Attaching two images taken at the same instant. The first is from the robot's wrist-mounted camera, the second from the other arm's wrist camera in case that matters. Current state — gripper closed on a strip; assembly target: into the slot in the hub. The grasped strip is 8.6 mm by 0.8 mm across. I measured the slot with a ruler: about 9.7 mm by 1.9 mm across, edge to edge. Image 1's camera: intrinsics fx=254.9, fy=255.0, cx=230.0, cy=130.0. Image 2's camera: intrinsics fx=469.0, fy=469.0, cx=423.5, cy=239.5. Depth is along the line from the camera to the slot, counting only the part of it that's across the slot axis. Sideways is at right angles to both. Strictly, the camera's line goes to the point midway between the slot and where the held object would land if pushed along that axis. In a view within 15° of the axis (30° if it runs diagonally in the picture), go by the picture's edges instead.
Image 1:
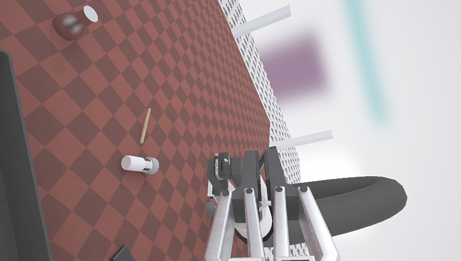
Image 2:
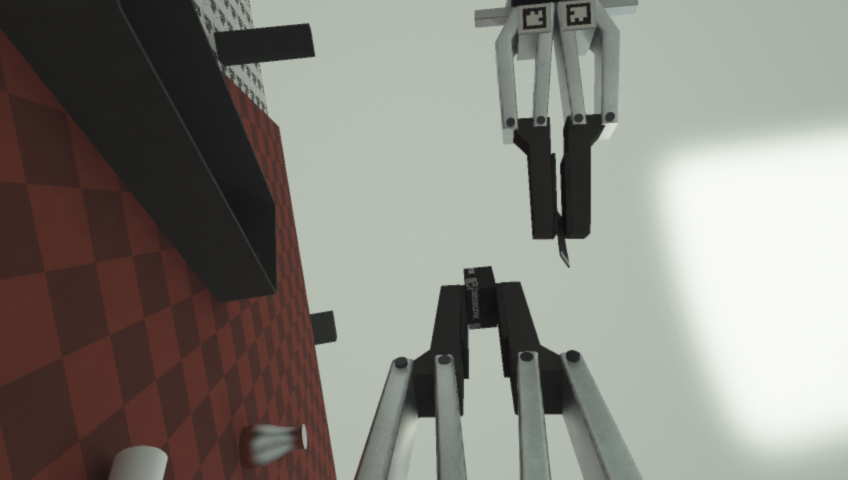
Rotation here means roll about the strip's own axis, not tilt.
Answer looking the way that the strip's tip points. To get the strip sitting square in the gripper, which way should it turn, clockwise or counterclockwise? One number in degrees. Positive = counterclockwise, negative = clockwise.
31

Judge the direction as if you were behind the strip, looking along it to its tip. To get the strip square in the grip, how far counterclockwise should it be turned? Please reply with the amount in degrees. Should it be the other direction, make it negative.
31

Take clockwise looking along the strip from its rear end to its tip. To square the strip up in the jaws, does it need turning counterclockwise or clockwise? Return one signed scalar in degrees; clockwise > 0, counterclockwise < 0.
-31
